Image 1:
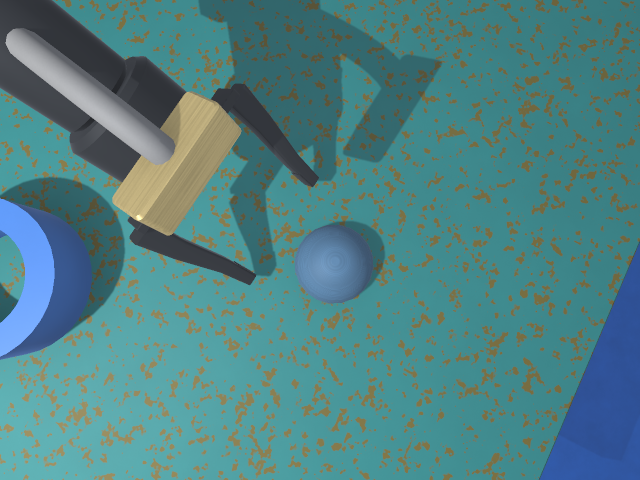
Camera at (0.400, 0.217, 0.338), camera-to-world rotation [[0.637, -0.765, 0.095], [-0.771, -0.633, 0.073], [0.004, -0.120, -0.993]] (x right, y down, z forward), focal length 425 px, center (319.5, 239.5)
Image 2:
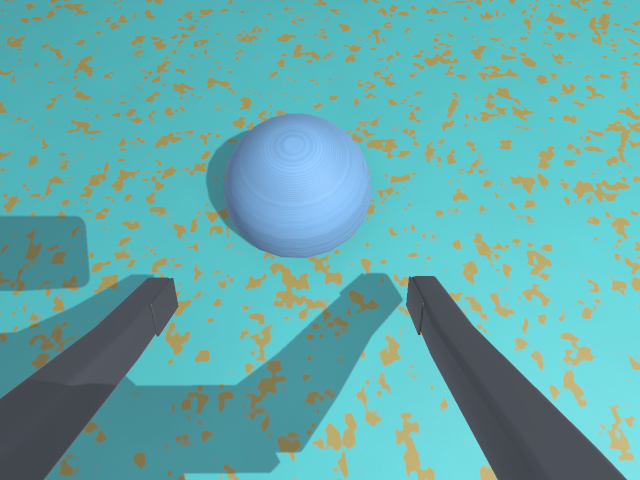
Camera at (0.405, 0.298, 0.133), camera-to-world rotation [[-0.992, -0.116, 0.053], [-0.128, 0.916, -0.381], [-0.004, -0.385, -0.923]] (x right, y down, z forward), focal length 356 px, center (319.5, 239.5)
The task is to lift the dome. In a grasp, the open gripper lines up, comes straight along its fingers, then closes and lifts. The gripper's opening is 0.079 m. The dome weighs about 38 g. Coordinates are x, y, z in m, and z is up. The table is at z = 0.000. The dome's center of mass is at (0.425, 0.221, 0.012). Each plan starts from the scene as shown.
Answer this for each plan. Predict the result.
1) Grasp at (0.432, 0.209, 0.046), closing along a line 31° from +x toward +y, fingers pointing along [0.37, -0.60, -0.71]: The fingers miss it, and close on air.
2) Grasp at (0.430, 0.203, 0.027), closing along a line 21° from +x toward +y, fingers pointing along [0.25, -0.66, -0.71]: It slips out as the fingers close.
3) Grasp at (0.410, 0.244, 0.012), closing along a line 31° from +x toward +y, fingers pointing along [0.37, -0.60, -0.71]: A finger catches its edge, and pushes it aside.
